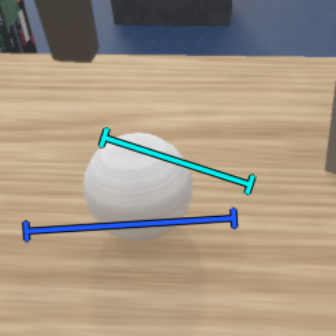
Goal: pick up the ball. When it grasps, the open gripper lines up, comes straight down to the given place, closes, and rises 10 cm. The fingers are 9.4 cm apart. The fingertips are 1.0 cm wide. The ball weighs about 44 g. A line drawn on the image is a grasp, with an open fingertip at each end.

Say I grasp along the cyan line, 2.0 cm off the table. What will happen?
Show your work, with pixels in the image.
Open fingertips: (104, 137) and (249, 184)
Way in: clear.
Between the pads: nothing. They close 0.2 cm to the side of it.
Answer: The fingers miss it, and close on air.
